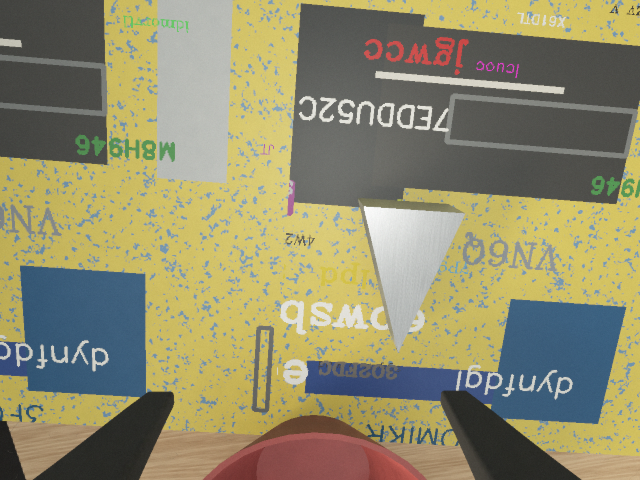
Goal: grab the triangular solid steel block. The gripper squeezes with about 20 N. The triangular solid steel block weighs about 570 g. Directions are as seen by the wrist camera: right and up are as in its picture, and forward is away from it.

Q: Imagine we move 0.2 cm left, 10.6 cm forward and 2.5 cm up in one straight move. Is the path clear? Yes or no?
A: Yes
